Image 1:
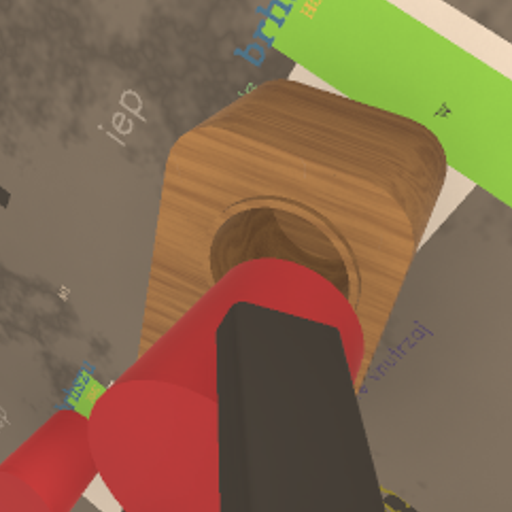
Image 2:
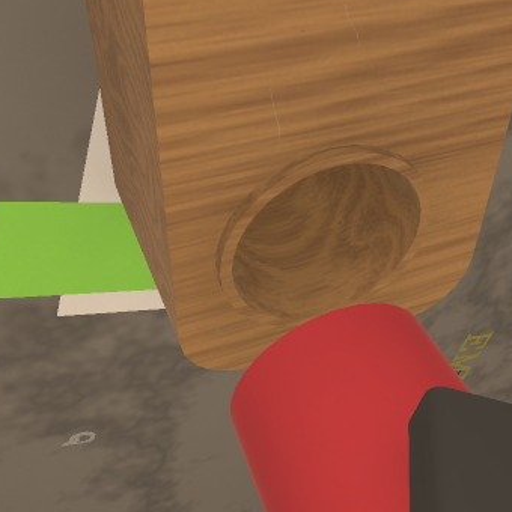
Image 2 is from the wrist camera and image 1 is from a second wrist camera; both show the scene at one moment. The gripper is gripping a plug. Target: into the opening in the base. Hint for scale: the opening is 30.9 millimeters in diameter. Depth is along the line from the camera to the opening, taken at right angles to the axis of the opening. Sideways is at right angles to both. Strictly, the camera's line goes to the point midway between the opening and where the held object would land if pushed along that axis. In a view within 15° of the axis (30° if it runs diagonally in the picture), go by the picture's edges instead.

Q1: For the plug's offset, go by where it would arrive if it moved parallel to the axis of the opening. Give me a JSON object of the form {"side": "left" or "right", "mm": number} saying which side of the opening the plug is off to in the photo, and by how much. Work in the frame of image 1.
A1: {"side": "right", "mm": 7.0}

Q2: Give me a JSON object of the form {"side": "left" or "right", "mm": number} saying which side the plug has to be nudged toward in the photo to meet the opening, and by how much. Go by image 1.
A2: {"side": "left", "mm": 7.0}

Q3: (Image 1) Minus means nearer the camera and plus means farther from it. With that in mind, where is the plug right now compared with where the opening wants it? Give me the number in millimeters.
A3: -6.2 mm
